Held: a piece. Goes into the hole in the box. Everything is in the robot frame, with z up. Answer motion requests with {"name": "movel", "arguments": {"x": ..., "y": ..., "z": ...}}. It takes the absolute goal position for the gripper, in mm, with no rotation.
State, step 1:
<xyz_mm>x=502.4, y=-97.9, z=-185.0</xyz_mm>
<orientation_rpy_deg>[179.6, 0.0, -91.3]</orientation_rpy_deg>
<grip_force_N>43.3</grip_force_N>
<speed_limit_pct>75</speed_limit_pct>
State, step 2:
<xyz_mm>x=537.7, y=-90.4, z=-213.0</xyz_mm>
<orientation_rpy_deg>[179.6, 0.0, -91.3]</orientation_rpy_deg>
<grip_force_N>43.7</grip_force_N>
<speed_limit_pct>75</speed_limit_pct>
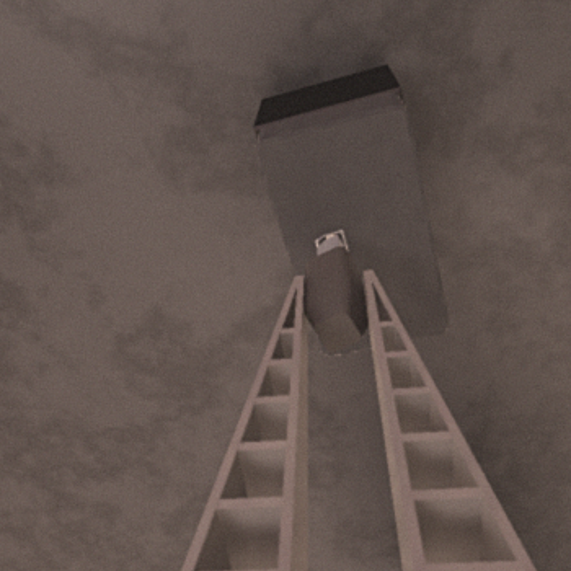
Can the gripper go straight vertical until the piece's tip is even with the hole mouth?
{"name": "movel", "arguments": {"x": 537.7, "y": -90.4, "z": -214.8}}
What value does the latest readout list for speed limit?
75%
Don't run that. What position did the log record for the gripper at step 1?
x=502.4, y=-97.9, z=-185.0
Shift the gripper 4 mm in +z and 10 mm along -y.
{"name": "movel", "arguments": {"x": 537.7, "y": -100.4, "z": -209.0}}
